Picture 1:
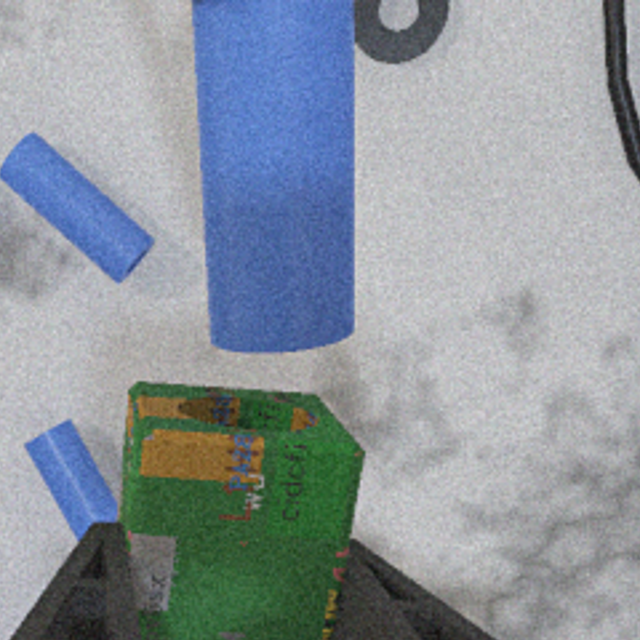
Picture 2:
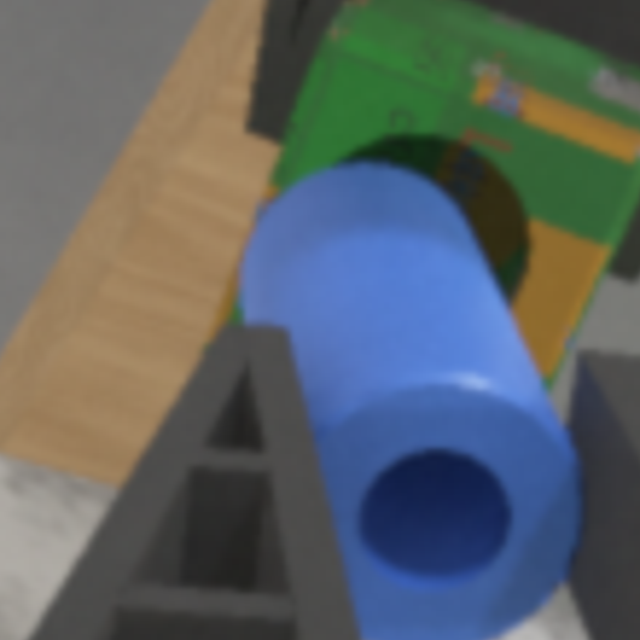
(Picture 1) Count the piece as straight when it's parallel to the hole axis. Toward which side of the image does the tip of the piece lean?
Right
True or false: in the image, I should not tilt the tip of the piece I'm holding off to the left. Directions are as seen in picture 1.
False
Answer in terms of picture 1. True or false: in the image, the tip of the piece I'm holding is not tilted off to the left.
True
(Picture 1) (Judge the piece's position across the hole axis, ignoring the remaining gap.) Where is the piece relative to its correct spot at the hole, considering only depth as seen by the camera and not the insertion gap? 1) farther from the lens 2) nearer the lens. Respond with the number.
1
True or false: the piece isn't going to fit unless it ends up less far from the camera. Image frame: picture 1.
True
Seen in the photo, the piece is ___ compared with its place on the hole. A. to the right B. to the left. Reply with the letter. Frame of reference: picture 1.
A
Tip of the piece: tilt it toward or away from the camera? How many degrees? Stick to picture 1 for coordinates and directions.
Toward, 6°
